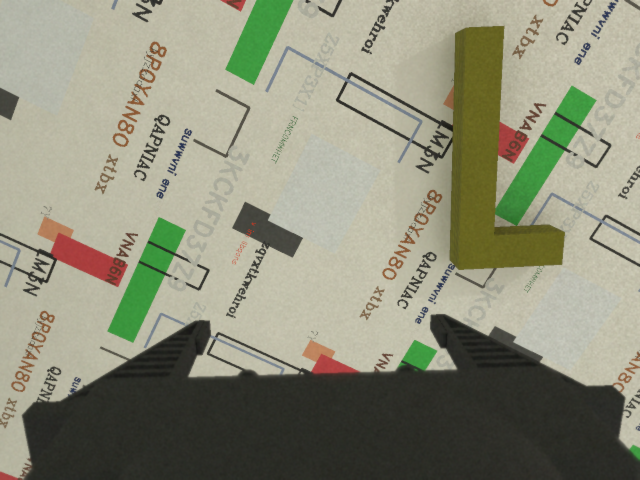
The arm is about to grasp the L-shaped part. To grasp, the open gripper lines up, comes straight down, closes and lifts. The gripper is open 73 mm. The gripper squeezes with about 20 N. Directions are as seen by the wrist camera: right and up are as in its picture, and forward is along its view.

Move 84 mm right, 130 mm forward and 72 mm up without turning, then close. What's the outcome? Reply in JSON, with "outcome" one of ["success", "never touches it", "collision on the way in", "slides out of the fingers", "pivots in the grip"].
{"outcome": "success"}

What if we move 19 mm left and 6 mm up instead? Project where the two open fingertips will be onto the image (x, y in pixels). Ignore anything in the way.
[152, 310] and [372, 304]

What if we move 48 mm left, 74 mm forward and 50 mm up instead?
[144, 196] and [296, 193]

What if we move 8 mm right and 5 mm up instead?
[234, 310] and [453, 305]

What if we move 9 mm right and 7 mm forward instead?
[239, 323] and [450, 318]
